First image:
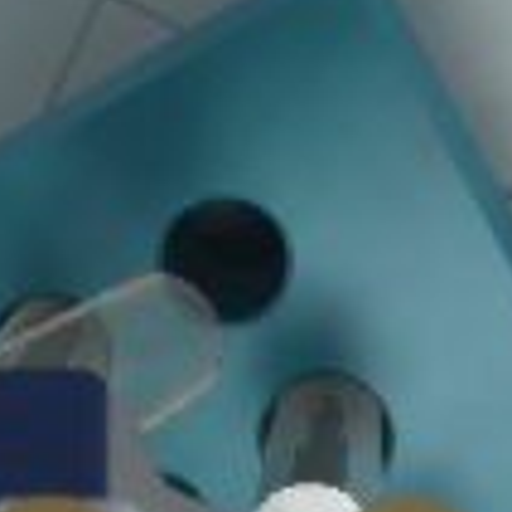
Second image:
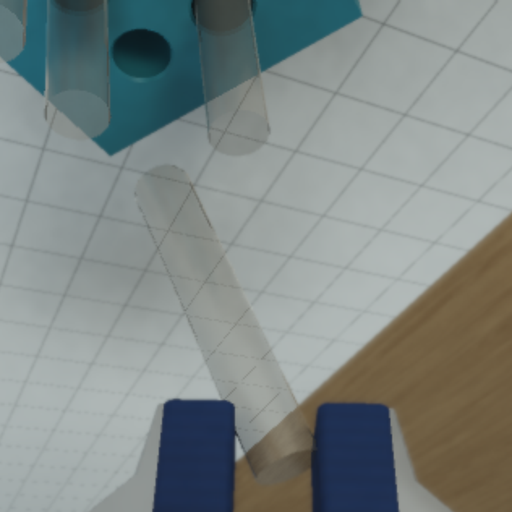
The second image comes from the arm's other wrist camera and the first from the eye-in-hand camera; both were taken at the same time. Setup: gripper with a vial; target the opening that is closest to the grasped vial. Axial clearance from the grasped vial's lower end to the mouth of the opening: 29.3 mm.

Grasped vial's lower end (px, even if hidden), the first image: [166, 337]
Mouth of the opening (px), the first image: [223, 261]
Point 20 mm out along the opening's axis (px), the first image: [203, 314]
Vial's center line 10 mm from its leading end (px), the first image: [109, 370]
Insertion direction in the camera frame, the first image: [0.12, -0.23, 0.96]
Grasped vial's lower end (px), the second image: [160, 184]
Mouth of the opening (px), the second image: [141, 56]
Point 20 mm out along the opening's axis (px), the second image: [146, 140]
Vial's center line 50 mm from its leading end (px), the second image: [282, 453]
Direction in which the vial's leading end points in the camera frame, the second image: [-0.36, -0.82, 0.44]
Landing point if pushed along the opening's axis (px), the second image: [152, 57]
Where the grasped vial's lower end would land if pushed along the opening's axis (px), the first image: [202, 255]
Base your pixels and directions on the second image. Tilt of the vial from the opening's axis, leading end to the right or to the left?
Left
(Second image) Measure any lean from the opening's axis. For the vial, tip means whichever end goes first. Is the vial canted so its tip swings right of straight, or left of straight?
Left
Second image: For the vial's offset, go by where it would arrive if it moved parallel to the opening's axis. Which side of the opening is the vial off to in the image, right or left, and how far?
Right, 1.8 mm
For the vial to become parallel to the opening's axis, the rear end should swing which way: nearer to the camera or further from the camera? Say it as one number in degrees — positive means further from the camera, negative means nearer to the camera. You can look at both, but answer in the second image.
1
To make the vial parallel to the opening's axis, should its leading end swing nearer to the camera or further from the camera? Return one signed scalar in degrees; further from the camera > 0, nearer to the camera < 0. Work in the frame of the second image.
-1
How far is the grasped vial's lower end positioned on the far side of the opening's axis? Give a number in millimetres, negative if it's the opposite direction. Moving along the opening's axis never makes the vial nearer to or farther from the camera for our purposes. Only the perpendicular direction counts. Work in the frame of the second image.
0.3
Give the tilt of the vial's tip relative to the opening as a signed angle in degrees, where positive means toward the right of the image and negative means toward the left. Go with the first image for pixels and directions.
+16°
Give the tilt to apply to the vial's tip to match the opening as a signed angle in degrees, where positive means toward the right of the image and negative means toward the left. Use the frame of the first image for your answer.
-16°
